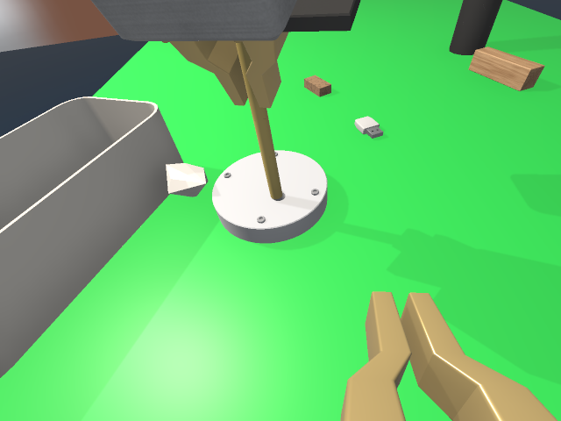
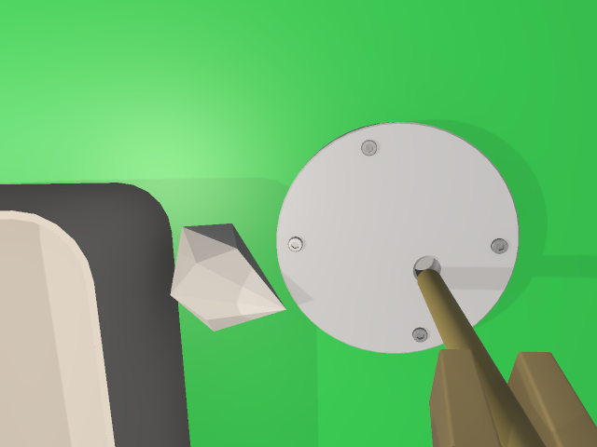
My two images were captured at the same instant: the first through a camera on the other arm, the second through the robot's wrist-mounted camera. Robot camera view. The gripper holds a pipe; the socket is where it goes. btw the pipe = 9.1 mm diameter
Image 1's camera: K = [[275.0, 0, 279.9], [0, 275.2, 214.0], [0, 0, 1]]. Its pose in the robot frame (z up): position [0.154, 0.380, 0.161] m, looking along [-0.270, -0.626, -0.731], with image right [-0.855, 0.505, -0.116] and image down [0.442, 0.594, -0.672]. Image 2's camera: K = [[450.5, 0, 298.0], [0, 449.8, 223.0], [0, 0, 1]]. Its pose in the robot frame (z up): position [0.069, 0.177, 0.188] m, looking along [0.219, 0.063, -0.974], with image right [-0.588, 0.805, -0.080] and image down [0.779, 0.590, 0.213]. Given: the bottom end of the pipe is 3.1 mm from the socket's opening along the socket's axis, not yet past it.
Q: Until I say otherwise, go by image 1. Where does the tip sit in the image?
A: (276, 195)
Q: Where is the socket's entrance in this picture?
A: (278, 195)
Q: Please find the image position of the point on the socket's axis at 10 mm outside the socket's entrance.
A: (277, 185)
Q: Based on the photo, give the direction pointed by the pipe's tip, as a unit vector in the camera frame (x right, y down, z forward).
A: [0.14, 0.68, 0.72]
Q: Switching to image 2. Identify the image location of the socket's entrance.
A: (428, 270)
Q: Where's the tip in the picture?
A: (429, 280)
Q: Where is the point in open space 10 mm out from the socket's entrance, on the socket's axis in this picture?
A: (434, 278)
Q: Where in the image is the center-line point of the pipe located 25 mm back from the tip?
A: (442, 305)
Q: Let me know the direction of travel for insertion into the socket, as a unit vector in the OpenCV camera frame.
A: [0.08, -0.21, 0.97]
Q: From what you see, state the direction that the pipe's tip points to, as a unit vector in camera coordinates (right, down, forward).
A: [0.11, -0.20, 0.97]
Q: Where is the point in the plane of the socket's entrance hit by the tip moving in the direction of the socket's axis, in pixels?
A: (427, 277)
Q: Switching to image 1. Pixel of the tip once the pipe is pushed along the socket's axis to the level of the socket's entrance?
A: (277, 198)
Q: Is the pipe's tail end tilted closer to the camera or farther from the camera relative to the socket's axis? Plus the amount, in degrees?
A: 1° farther
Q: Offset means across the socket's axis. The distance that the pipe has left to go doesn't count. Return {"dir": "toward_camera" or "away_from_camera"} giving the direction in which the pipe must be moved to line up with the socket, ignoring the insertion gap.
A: {"dir": "away_from_camera"}
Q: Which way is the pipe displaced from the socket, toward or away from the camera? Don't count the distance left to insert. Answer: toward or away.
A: toward
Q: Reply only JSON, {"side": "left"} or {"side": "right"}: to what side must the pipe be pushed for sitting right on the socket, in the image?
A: {"side": "right"}
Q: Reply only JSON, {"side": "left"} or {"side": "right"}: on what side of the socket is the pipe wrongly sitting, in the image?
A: {"side": "left"}
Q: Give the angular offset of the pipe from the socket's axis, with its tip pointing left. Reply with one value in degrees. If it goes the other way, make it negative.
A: -1
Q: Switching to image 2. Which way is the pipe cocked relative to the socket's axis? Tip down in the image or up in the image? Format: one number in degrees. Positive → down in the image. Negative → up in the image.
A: 0
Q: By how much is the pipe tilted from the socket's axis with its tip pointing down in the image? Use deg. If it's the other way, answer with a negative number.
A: 0
